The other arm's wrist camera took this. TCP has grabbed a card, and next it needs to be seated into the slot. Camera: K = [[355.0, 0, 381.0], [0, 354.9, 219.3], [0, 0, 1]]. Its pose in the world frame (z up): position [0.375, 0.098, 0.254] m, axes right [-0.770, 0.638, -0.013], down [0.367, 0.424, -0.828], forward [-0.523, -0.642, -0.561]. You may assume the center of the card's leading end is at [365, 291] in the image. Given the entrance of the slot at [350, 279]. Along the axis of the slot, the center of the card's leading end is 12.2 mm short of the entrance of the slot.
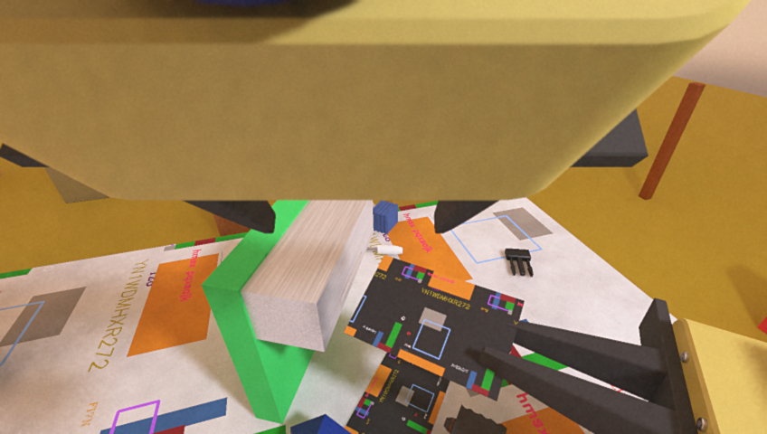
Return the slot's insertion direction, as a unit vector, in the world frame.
[0.61, -0.79, 0.00]

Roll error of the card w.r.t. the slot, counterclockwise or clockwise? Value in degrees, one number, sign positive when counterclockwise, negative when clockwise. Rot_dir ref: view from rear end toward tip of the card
21.4

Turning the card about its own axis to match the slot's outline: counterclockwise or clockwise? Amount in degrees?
clockwise, 21.4 degrees

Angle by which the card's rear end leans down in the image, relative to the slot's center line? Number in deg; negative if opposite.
10.9

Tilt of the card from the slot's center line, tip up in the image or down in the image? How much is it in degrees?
up, 10.9 degrees

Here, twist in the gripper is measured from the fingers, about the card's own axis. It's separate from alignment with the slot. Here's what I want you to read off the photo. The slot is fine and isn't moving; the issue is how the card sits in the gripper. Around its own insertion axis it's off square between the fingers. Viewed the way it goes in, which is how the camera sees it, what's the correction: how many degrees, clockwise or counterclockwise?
25.7 degrees clockwise

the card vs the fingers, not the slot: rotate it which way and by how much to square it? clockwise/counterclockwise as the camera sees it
clockwise, 25.7°

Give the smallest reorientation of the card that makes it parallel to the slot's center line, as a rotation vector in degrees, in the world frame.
[0, 0, 15]

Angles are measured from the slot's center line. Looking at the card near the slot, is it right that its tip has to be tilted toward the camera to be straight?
Yes

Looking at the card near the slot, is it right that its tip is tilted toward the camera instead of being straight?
No

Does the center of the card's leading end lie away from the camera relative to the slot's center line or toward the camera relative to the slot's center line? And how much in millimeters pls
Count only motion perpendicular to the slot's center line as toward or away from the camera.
Unclear from this view: probably between 9 mm toward and 2 mm away. A closer look or another angle would help.
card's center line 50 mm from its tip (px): [444, 321]
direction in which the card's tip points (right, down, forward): [-0.88, -0.25, 0.40]
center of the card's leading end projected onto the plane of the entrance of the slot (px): [346, 288]
